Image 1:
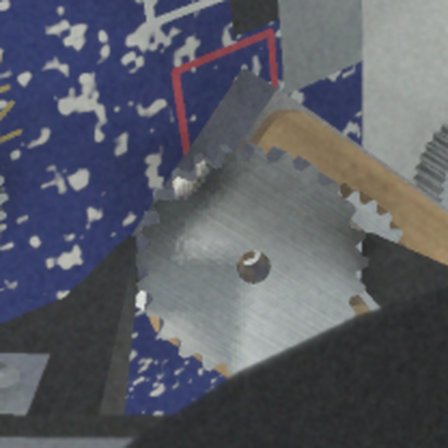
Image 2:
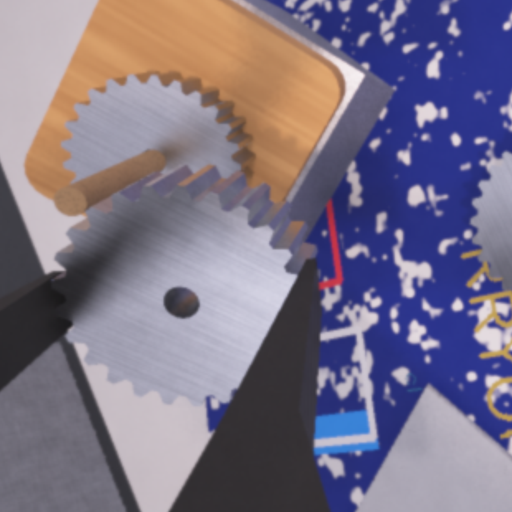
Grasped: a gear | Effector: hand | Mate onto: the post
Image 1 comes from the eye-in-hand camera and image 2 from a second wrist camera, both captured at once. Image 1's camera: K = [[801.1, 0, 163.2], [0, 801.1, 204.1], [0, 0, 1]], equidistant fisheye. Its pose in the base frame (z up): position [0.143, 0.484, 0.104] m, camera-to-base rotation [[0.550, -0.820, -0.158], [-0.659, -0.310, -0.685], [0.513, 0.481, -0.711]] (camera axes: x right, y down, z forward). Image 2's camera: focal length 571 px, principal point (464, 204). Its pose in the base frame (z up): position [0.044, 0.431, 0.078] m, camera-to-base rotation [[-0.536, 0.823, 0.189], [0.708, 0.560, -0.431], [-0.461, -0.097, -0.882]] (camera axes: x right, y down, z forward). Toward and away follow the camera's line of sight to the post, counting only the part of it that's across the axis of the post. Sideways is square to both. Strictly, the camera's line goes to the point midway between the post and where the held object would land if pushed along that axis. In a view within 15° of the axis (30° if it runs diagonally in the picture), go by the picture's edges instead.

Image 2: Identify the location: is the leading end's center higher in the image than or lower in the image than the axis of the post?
Lower
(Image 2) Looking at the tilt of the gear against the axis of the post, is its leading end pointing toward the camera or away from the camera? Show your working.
If it were straight, the gear would be seen about 29° from end-on
It's seen about 30° from end-on
Its rear end leans 30 - 29 = 1° away from the camera, so its leading end points toward the camera
Answer: Toward
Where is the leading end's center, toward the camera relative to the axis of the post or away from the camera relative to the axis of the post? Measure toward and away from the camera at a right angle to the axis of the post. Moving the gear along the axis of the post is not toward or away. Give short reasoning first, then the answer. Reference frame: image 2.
Image 2: leading end at (211, 268), post at (70, 201)
Image 1: leading end at (245, 250), post at (359, 318)
Let g be the gap along the axis, d the offset away from image 2's camera, and s the offset downward in image 2
s ≈ 30.8 mm
In image 2 it looks -15.6 mm out along the axis: 0.54 g + 0.83 d - 0.15 s = -15.6
In image 1 it looks -13.2 mm across the axis (right is positive): 1.0 d + 0.02 s = -13.2
Solving: g = 0.9 mm, d = -13.8 mm
Answer: Toward
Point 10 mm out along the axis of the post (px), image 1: (368, 331)
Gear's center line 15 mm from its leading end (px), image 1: (252, 264)
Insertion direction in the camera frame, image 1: [0.02, -0.17, 0.98]
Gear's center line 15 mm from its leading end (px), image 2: (186, 297)
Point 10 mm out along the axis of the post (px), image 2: (43, 215)
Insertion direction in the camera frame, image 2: [-0.10, -0.28, 0.95]
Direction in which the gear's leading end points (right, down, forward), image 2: [-0.07, -0.30, 0.95]
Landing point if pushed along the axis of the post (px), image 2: (212, 267)
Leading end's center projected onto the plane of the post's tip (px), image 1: (245, 249)
